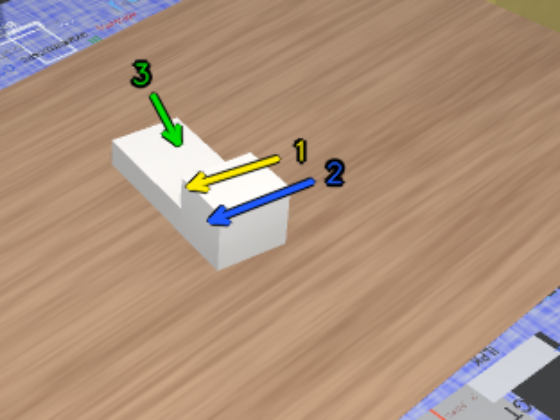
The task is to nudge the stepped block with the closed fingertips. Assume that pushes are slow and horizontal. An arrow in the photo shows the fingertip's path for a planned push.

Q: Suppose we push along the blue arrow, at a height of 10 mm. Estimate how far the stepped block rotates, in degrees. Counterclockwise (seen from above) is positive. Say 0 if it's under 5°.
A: -32
